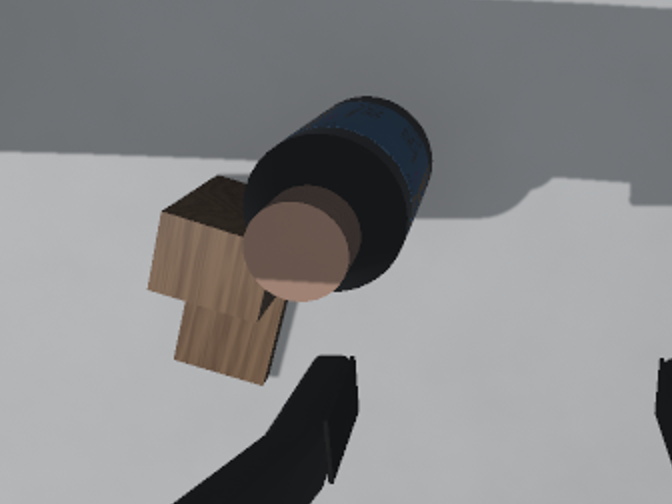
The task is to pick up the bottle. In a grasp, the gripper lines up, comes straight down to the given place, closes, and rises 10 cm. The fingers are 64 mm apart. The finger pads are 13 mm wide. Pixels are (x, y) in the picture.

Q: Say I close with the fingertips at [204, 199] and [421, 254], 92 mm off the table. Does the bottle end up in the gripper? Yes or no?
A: Yes
